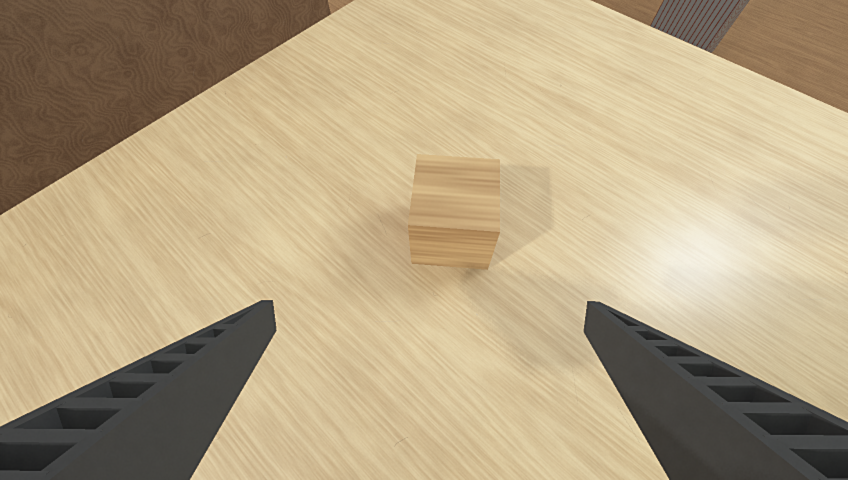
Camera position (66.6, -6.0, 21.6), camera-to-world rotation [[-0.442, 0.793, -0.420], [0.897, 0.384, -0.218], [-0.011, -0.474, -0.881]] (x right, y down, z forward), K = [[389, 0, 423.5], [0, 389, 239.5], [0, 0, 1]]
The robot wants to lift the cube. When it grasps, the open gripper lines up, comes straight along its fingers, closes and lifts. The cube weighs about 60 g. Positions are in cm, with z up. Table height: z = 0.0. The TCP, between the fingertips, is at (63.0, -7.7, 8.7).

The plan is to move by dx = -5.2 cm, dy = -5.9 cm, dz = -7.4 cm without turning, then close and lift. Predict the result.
A finger hits the cube on the way in.

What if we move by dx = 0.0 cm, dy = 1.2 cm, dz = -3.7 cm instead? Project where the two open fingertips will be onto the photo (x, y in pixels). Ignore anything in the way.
(328, 354) and (582, 355)

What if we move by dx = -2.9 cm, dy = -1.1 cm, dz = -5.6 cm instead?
(330, 290) and (540, 291)
